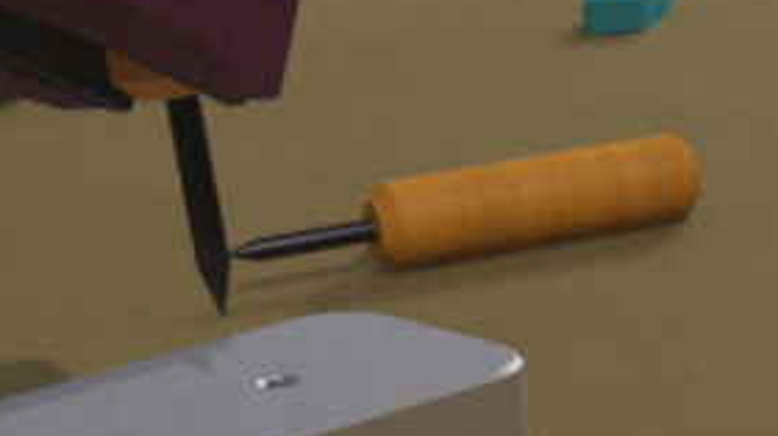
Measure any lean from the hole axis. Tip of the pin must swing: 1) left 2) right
1

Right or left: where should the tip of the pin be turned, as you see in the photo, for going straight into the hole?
left

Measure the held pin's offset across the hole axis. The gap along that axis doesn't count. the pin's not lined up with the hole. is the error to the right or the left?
to the left
